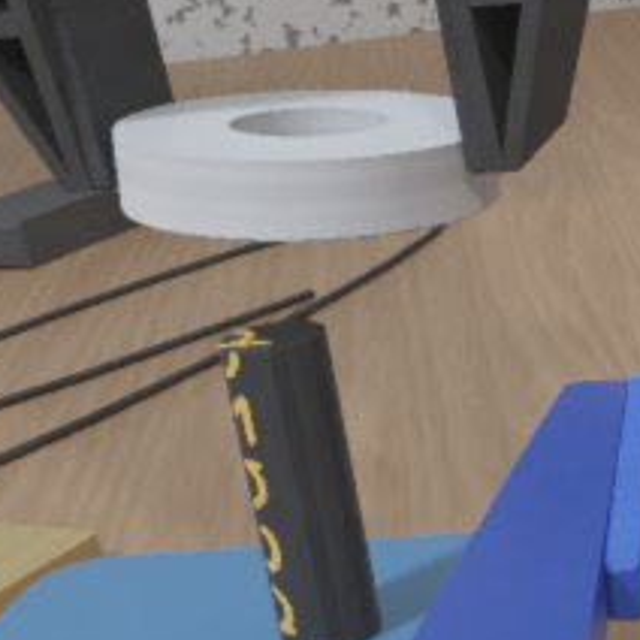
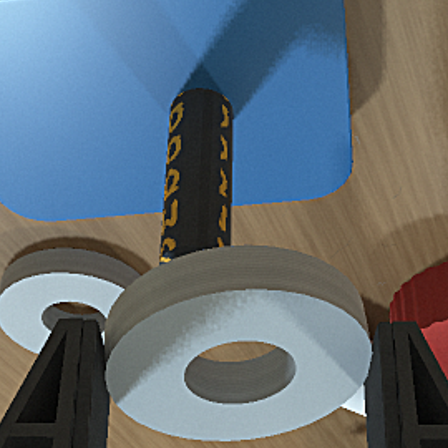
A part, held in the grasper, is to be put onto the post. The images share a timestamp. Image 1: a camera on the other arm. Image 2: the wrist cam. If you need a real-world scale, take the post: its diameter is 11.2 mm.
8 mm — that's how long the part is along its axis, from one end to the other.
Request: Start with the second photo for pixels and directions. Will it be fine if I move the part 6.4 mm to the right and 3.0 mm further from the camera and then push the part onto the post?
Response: Not yet. That move goes the wrong way. Tilt the part's back end 5.8° to the left, pivoting on its leading end. Move the part 6.4 mm to the left and 3.0 mm further from the camera. Then guide it straight on.
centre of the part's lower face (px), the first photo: (316, 197)
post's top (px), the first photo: (272, 336)
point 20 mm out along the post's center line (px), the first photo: (233, 145)
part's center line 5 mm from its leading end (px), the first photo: (312, 148)
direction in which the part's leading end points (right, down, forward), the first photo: [-0.01, 0.92, 0.39]
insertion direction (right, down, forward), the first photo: [0.09, 0.92, 0.39]
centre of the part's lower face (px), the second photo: (235, 330)
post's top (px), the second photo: (194, 268)
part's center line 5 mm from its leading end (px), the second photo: (238, 358)
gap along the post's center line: 13.8 mm
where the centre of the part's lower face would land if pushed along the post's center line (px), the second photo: (236, 257)
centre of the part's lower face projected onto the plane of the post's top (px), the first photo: (340, 326)
